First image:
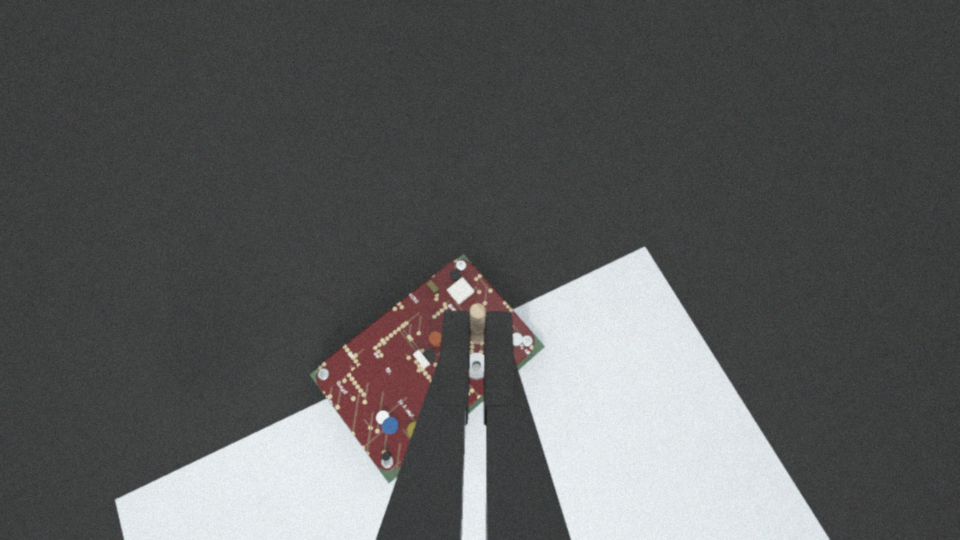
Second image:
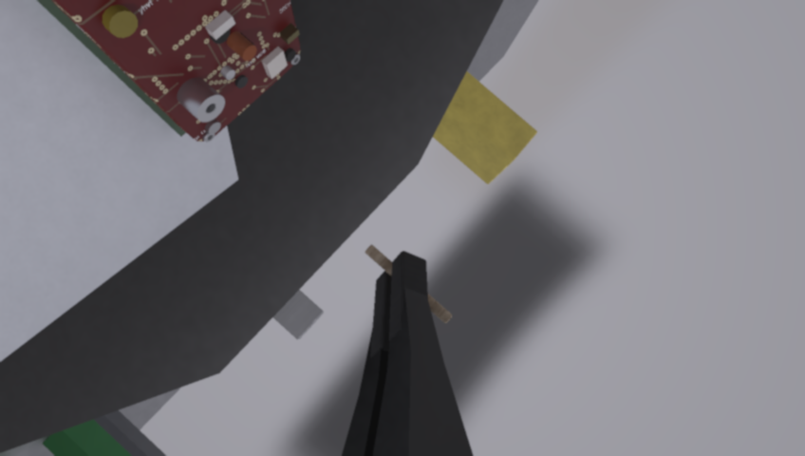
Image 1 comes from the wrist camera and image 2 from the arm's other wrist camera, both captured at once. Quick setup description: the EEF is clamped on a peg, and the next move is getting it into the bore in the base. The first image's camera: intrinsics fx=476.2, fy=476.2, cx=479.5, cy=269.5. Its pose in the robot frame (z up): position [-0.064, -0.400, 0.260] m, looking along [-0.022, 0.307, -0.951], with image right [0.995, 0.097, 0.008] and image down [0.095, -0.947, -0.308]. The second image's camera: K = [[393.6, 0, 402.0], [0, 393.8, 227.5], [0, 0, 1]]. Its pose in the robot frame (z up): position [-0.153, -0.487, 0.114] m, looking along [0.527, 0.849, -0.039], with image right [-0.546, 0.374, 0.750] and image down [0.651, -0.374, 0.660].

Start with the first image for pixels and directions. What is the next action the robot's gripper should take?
It's lined up and straight, so slide it straight in.
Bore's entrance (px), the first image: (476, 365)
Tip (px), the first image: (477, 338)
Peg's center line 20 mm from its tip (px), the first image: (477, 325)
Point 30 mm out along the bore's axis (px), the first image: (476, 357)
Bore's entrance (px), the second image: (211, 108)
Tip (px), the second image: (367, 248)
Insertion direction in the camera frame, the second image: [-0.75, -0.66, 0.04]
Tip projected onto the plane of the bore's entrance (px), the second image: (211, 109)
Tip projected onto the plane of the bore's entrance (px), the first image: (476, 365)
